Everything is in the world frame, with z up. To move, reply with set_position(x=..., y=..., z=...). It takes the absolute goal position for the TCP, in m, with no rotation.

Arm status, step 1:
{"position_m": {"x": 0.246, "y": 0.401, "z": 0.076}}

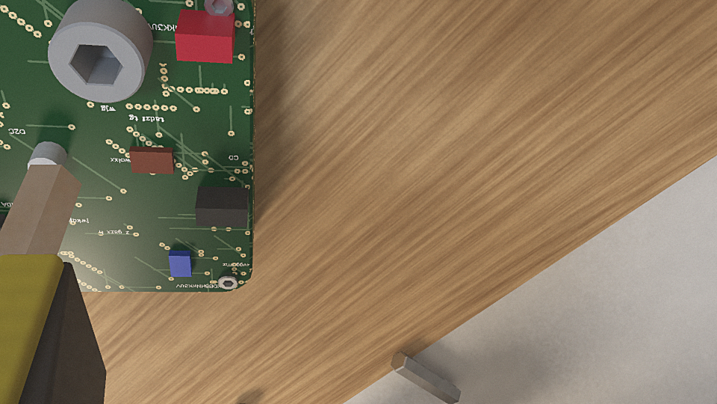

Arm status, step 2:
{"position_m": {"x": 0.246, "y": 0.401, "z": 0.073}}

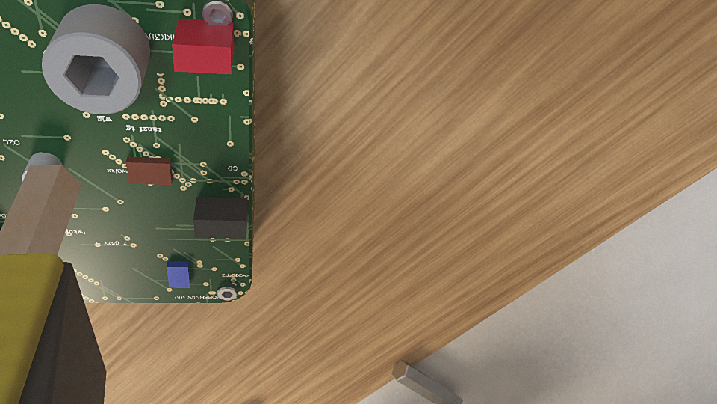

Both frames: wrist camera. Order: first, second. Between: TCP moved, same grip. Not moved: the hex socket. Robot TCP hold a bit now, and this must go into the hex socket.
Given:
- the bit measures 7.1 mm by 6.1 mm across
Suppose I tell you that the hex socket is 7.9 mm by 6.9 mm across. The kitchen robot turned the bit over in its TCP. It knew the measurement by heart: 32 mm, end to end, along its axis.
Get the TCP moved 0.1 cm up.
set_position(x=0.246, y=0.401, z=0.074)
